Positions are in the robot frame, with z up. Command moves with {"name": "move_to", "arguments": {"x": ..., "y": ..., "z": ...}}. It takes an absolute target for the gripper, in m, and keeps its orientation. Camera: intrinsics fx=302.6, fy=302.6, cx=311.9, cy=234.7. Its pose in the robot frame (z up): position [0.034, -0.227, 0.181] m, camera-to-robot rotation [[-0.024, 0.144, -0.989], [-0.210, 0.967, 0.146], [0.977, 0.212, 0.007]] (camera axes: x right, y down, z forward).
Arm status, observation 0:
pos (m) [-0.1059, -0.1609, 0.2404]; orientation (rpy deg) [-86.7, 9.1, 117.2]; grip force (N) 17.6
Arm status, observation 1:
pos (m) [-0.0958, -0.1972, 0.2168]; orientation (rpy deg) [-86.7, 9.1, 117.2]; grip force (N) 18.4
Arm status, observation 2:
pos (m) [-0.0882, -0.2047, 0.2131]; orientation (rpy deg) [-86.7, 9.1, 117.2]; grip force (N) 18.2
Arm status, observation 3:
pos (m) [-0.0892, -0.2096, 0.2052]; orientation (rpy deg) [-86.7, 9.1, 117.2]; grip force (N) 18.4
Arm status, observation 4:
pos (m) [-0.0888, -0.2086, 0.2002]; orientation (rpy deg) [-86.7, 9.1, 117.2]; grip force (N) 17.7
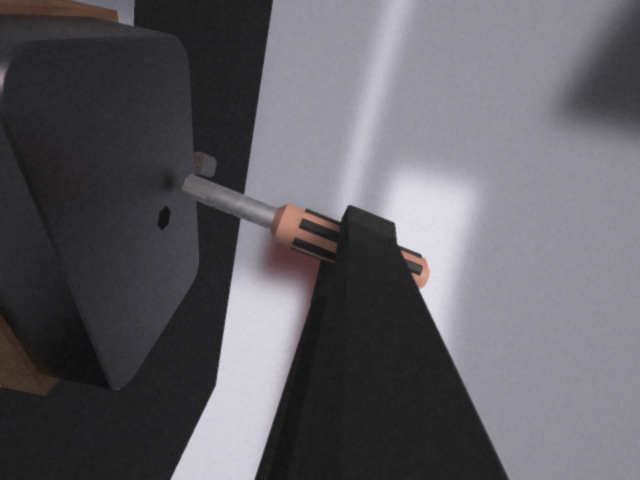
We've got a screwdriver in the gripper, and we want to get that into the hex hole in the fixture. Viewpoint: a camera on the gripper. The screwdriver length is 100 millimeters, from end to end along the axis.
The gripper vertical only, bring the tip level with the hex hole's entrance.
{"name": "move_to", "arguments": {"x": -0.0888, "y": -0.2086, "z": 0.1973}}
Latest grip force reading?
17.7 N
